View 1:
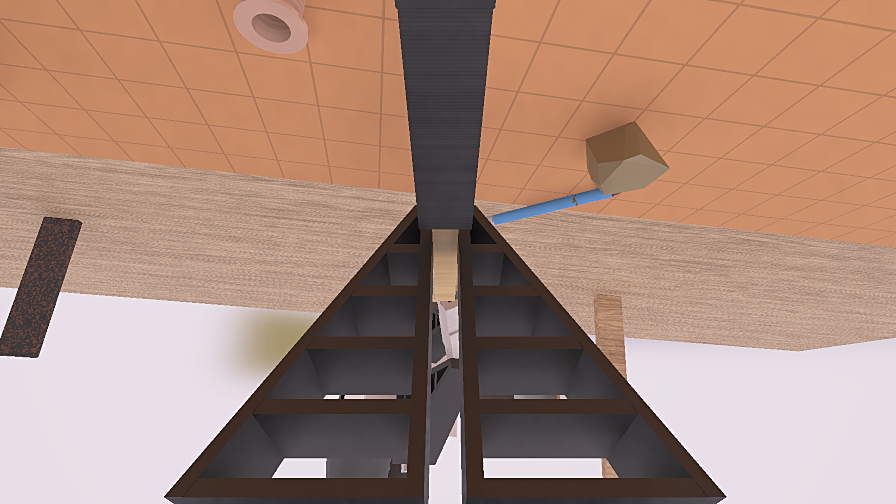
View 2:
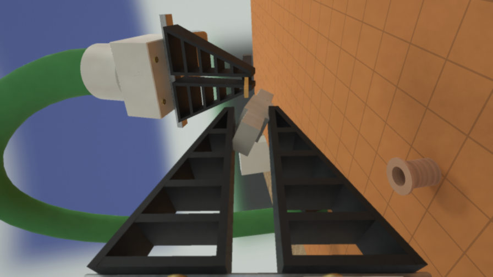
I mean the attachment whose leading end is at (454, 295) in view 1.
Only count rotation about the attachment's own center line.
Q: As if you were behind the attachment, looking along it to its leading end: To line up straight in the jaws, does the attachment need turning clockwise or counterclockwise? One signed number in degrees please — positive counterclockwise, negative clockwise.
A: +24.9
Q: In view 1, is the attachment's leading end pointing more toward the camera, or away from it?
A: toward
